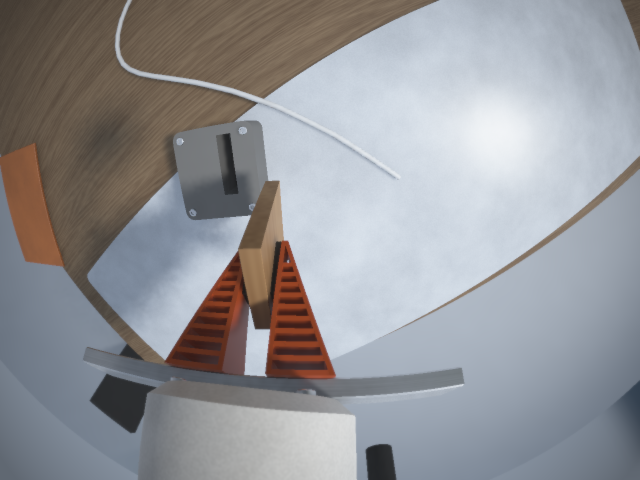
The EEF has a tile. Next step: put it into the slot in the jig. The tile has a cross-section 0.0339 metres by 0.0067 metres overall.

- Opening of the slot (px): [227, 164]
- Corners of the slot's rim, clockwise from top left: [215, 135], [230, 133], [238, 193], [224, 195]
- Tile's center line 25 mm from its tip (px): [269, 239]
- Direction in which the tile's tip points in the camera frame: [-0.04, -0.51, 0.86]
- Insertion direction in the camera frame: [0.01, -0.41, 0.91]
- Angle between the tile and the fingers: 20.6 deg
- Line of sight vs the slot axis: 21.2 deg
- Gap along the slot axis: 26.8 mm
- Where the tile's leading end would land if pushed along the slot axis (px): [282, 198]
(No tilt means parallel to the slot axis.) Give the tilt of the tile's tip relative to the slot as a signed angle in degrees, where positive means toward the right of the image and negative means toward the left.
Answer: -3.0°
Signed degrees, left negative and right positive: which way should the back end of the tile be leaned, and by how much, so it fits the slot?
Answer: -3.0°
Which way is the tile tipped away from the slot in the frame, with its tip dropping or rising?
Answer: rising
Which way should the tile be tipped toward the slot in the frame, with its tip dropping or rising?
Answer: dropping
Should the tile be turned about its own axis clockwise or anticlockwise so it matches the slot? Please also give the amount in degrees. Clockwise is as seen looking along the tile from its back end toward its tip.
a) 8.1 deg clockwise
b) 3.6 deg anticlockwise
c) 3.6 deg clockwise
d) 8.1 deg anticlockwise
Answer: b
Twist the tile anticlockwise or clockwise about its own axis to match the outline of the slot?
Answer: Anticlockwise
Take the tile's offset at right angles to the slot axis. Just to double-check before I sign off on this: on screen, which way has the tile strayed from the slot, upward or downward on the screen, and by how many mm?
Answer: Downward, 21.0 mm
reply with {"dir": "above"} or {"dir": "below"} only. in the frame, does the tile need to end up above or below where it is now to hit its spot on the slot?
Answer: {"dir": "above"}
